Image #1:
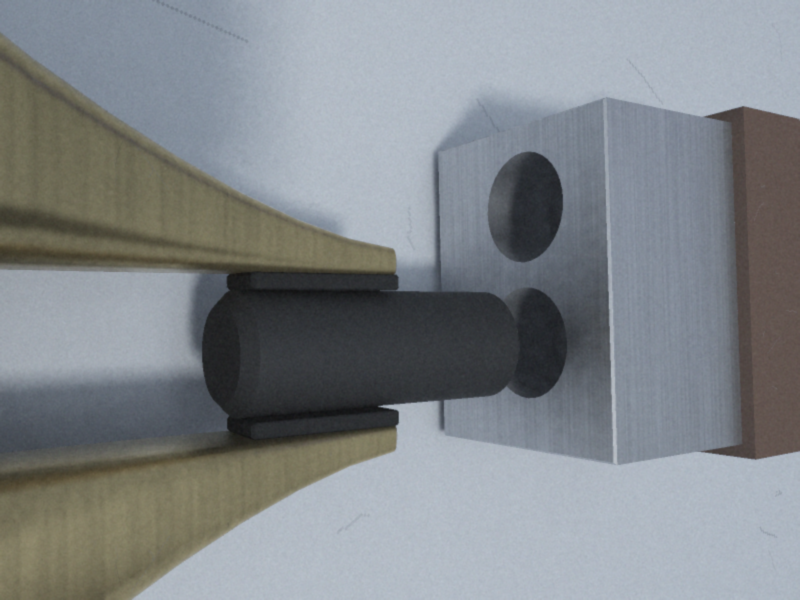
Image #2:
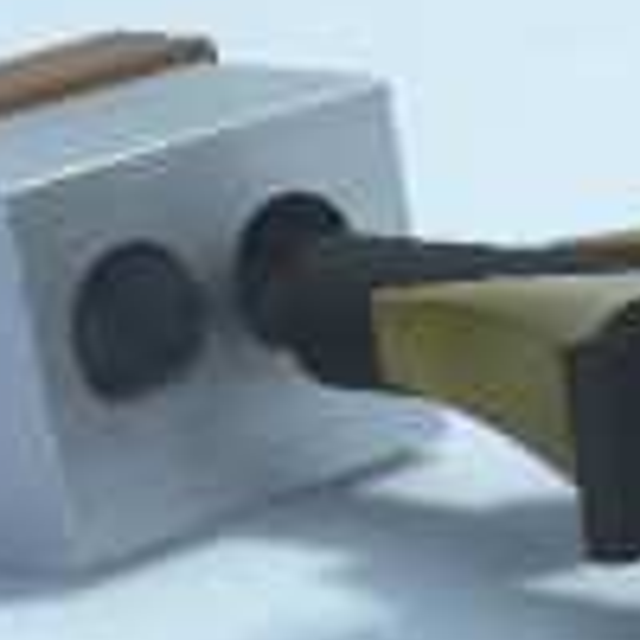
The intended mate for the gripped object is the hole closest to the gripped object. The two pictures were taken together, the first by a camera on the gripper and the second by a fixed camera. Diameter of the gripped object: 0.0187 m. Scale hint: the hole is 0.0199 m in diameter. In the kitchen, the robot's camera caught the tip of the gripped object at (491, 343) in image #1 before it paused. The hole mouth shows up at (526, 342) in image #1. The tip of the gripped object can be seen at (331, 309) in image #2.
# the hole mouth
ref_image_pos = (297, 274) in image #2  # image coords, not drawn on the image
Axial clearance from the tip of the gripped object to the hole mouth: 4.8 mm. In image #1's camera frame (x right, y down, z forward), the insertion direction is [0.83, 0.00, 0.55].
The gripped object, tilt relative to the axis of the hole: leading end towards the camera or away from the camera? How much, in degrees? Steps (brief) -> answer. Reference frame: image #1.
Leading end at (491, 343)
50 mm back along its center line: (229, 353)
If it were straight, that would be at (226, 354)
The difference has a component of 2.0 px towards the camera
At about 2.57 px/mm, that's 2.0 / 2.57 = 0.8 mm
Its tail end leans asin(0.8 / 50) = 1° that way, so its leading end points away from the camera
Answer: Away, 1°
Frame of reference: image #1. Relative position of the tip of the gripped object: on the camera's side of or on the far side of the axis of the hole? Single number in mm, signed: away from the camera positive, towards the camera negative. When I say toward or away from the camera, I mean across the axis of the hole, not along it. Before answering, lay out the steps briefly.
Image #1: leading end at (491, 343), hole at (526, 342)
Image #2: leading end at (331, 309), hole at (297, 274)
Let g be the gap along the axis, d the offset away from image #1's camera, and s the offset downward in image #1
s ≈ -0.1 mm
In image #1 it looks 6.3 mm out along the axis: 0.74 g + 0.68 d = 6.3
In image #2 it looks 3.8 mm across the axis (down is positive): 0.93 d - 0.36 s = 3.8
Solving: g = 4.8 mm, d = 4.0 mm
Answer: +4.0
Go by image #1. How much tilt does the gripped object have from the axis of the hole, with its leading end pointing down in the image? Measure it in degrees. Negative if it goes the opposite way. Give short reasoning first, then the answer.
Leading end at (491, 343)
50 mm back along its center line: (229, 353)
If it were straight, that would be at (226, 354)
The difference has a component of 0.1 px up in the image
At about 6.92 px/mm, that's 0.1 / 6.92 = 0.0 mm
Its tail end leans asin(0.0 / 50) = 0° that way
Answer: 0
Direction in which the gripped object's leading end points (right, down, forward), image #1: [0.82, 0.00, 0.57]
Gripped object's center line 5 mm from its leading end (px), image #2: (360, 312)
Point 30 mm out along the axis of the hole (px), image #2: (473, 293)
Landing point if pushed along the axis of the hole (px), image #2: (304, 306)
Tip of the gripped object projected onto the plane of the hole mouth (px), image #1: (511, 342)
